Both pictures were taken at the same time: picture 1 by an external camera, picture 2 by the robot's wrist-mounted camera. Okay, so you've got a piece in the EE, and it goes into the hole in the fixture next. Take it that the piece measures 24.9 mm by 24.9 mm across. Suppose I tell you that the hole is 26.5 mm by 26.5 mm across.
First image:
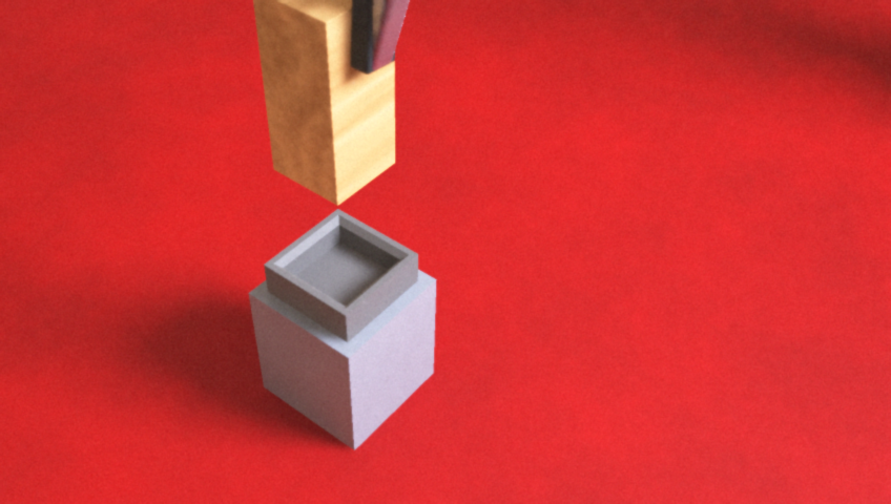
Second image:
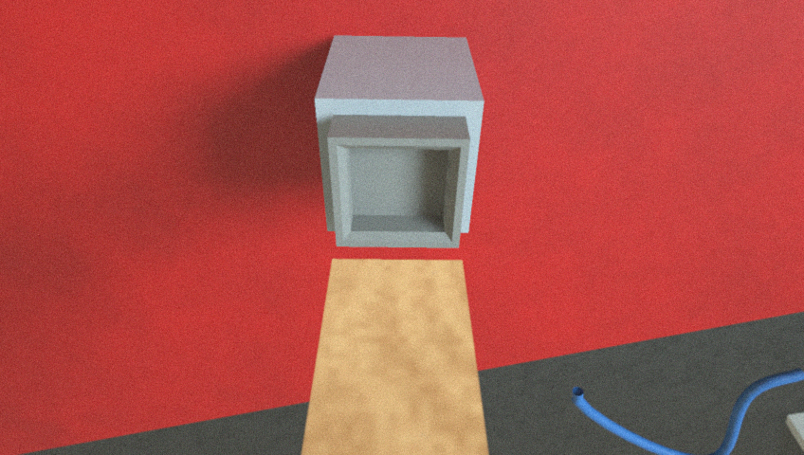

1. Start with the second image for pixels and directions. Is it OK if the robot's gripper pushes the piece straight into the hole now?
Yes. It's lined up and straight, so push it straight in.
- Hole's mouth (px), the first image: x=341, y=259
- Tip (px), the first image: x=334, y=166
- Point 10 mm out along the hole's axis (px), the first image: x=340, y=236
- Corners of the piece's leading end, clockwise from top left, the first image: x=273, y=169, x=332, y=130, x=395, y=162, x=337, y=205
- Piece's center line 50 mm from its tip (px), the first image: x=325, y=13
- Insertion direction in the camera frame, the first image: [-0.03, 0.72, 0.69]
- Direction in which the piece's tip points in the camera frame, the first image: [-0.03, 0.72, 0.69]
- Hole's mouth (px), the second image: x=398, y=197
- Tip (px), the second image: x=396, y=304
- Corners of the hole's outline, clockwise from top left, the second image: x=345, y=152, x=452, y=153, x=445, y=236, x=350, y=235
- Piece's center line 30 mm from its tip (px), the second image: x=395, y=440
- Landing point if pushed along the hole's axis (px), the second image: x=398, y=198
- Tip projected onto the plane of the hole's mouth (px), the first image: x=340, y=259
